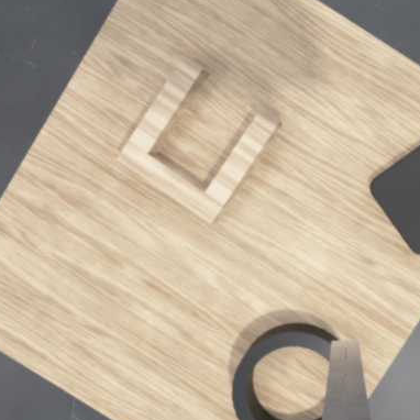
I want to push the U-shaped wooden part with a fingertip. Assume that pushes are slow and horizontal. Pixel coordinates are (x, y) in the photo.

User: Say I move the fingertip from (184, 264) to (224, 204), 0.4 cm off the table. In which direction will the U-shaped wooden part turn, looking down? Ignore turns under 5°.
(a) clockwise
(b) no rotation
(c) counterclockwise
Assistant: c
